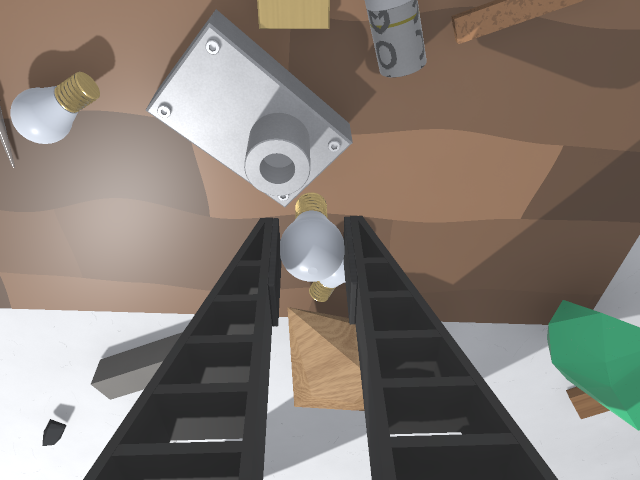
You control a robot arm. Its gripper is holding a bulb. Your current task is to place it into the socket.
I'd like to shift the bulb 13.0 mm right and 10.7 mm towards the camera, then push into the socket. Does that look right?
No. That move goes the wrong way. Move the bulb 13.0 mm left and 10.7 mm towards the camera. Then push it straight in.
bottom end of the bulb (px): [311, 204]
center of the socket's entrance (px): [277, 168]
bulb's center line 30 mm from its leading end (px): [312, 257]
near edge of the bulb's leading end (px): [311, 192]
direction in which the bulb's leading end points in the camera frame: [-0.03, -0.63, 0.77]
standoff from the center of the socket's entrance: 7.2 mm
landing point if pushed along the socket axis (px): [310, 193]
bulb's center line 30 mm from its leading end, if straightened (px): [312, 257]
